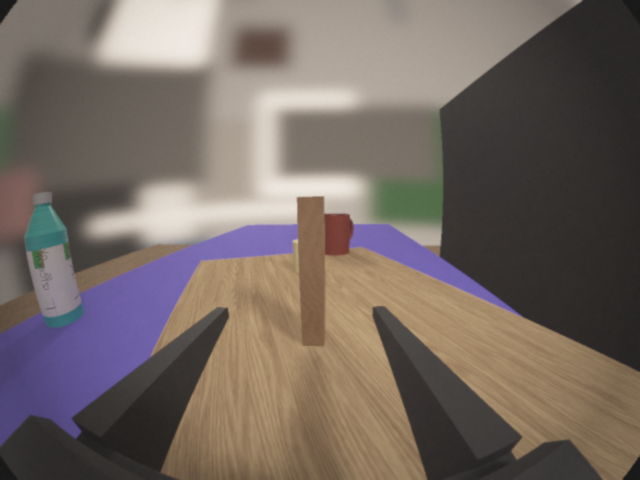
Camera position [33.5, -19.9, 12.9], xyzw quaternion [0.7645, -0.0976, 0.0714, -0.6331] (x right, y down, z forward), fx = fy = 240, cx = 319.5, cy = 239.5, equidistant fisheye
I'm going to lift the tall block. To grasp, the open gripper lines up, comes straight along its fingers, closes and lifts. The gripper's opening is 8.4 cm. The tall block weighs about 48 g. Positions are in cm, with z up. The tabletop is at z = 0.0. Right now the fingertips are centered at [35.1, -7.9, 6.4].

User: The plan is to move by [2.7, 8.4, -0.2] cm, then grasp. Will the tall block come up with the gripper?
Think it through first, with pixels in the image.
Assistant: Open fingertips: [268, 270] and [359, 268]
Their height above the table: 6.1 cm
Way in: clear.
The fingers overlap it by 3.3 cm from their tips.
Width at the pads: 2.1 cm
Once gripped, the pads press on it head-on.
Weight: about 48 g
Center of mass: [313, 272]
The pads can hold that.
Answer: Yes.
